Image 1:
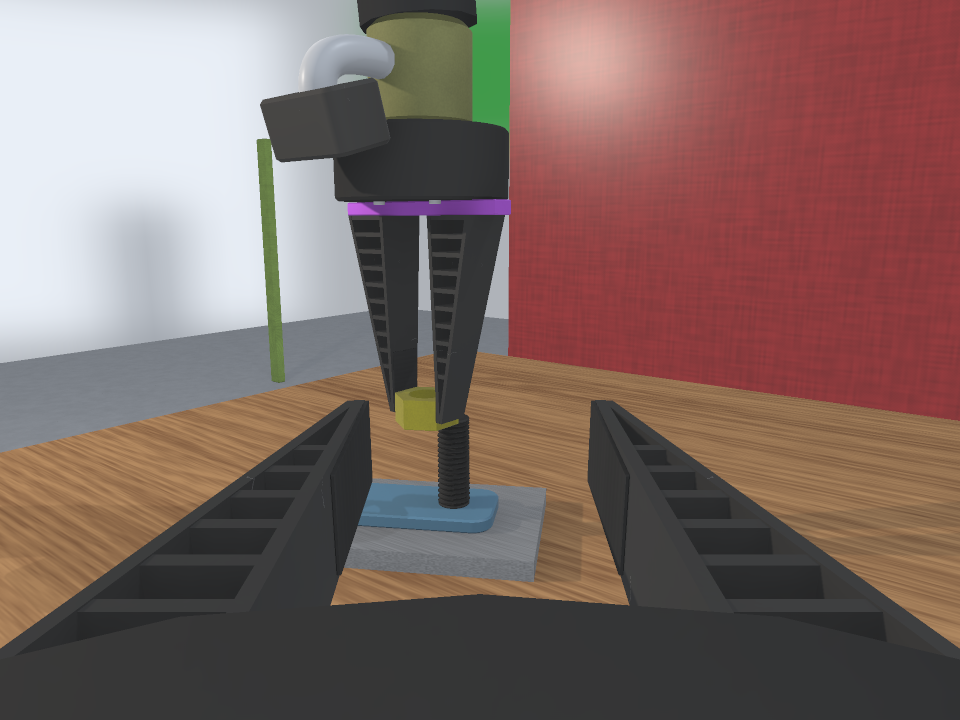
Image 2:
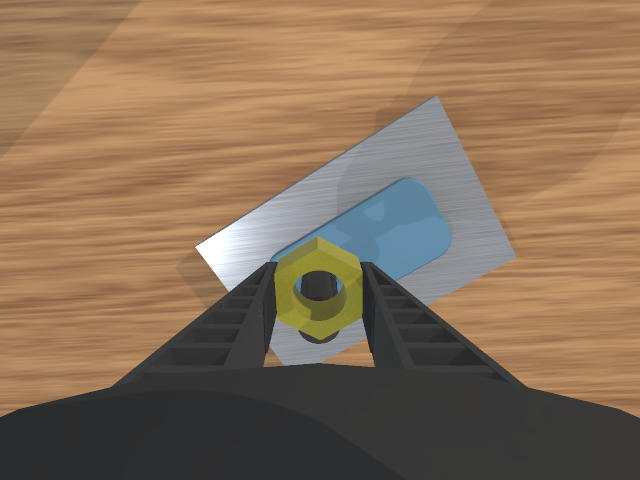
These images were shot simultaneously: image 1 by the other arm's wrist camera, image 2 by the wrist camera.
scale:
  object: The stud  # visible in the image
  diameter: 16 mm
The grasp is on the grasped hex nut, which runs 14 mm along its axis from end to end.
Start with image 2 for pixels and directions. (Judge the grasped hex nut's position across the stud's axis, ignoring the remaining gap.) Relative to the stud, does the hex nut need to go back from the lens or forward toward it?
Back from the lens, 18 mm.
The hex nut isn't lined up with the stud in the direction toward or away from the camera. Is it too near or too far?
Too near
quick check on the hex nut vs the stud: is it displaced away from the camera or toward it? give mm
toward the camera, 18 mm
